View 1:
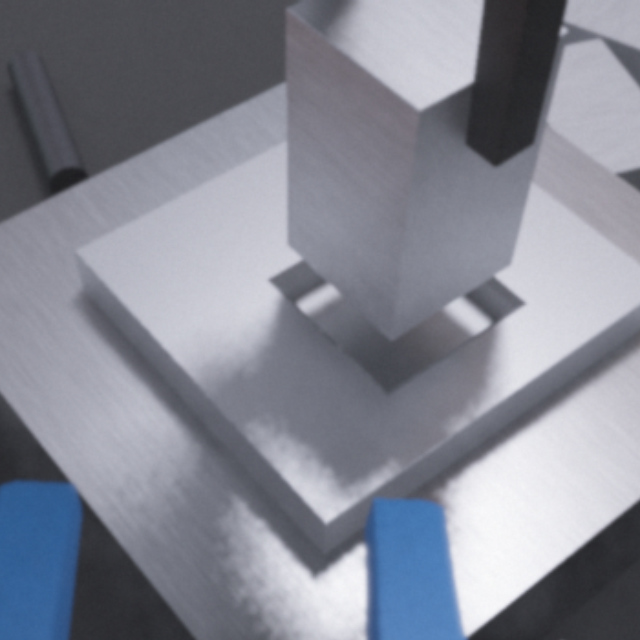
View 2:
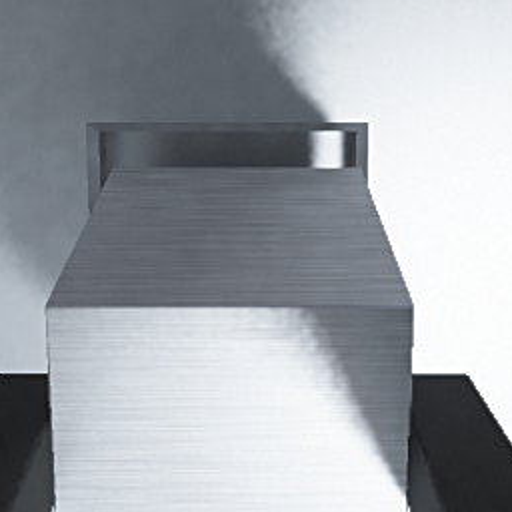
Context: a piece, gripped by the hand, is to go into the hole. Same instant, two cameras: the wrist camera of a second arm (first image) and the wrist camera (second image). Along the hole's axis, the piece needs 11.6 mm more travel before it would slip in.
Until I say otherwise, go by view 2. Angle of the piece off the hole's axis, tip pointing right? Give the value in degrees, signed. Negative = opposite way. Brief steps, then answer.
Tip at [237, 285]
50 mm back along its center line: [233, 407]
If it were straight, that would be at [233, 407]
The difference has a component of 0.1 px right
At about 7.7 px/mm, that's 0.1 / 7.7 = 0.0 mm
Its tail end leans asin(0.0 / 50) = 0° that way
So: 0
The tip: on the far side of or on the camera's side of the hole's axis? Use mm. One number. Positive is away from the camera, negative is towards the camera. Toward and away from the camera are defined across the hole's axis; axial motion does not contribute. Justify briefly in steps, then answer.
View 2: tip at [237, 285], hole at [228, 258]
View 1: tip at [398, 255], hole at [396, 291]
Let g be the gap along the axis, d the offset away from view 2's camera, and s the offset to the right in view 2
s ≈ 1.9 mm
In view 2 it looks 4.4 mm out along the axis: 0.3 g + 0.95 d - 0.01 s = 4.4
In view 1 it looks 9.3 mm out along the axis: 0.67 g + 0.51 d + 0.54 s = 9.3
Solving: g = 11.6 mm, d = 1.0 mm
So: 1.0
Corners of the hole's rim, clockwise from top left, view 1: [277, 280], [403, 207], [517, 302], [388, 387]
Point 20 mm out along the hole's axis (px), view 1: [403, 237]
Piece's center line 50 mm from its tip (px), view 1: [417, 95]
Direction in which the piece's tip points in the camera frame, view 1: [-0.02, 0.56, 0.83]
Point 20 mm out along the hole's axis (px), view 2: [225, 295]
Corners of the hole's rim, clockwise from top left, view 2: [97, 133], [357, 133], [352, 377], [105, 377]
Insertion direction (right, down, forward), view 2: [0.00, -0.26, 0.97]
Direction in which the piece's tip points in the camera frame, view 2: [0.00, -0.26, 0.97]
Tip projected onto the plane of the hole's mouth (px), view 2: [238, 264]
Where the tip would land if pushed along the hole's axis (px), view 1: [395, 285]
